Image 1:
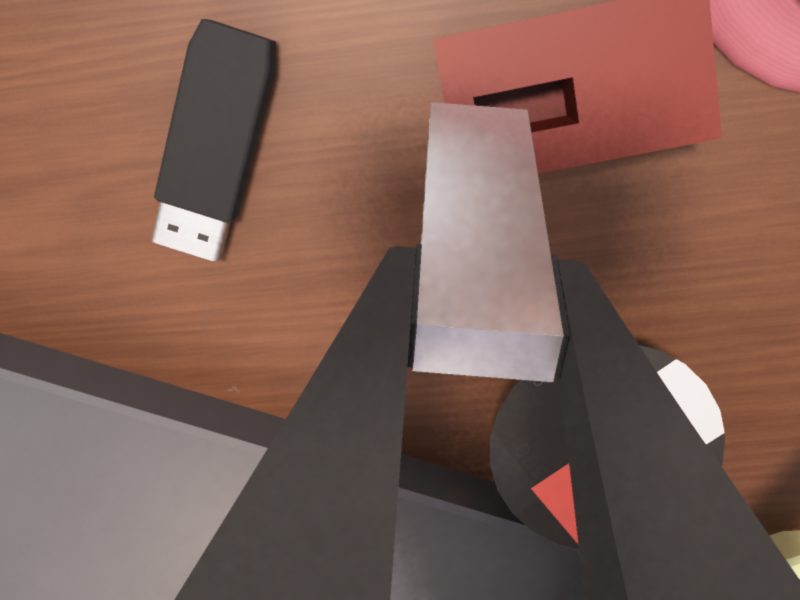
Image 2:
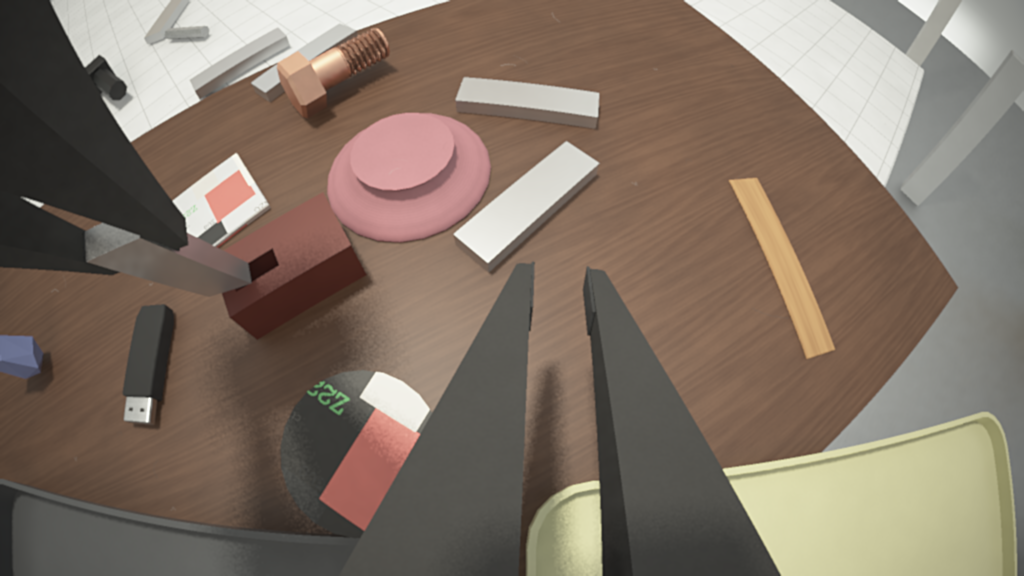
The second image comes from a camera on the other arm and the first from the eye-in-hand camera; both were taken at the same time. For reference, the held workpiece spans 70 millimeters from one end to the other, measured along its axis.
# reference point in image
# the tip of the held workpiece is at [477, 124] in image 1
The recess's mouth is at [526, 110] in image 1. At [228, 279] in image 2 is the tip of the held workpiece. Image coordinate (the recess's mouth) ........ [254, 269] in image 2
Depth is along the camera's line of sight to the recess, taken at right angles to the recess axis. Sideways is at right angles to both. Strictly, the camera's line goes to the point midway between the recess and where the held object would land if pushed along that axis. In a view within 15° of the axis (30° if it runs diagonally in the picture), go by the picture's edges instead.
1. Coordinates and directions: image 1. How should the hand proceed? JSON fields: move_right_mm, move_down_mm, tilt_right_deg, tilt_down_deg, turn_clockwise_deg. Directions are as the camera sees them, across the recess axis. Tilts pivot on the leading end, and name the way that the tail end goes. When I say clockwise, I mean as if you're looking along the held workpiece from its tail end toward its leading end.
{"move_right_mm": 10.0, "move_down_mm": -2.6, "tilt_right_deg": 1, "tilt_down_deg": -19, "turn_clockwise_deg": -16}

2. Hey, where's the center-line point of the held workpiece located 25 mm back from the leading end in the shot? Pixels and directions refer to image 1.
[479, 186]

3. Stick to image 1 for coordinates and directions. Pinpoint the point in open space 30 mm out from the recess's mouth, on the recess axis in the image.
[543, 125]

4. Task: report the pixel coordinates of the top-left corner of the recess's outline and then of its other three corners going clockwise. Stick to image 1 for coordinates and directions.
[473, 97], [572, 77], [579, 123], [480, 142]

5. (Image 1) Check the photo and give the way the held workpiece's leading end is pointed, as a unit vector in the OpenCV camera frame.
[0.06, -0.60, 0.80]

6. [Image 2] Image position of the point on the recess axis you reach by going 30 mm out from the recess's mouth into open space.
[216, 226]

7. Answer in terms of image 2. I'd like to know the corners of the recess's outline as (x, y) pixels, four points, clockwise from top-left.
[230, 274], [272, 247], [279, 265], [235, 292]

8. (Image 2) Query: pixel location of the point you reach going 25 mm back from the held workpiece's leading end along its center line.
[195, 267]

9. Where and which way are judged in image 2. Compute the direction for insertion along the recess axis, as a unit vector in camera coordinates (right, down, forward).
[-0.01, 0.44, 0.90]

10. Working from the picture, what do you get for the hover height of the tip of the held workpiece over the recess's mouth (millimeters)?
3.7

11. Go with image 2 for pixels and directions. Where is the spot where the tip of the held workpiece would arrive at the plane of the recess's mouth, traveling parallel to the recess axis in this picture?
[232, 284]

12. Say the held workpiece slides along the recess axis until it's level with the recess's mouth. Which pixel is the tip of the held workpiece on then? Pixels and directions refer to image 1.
[476, 123]
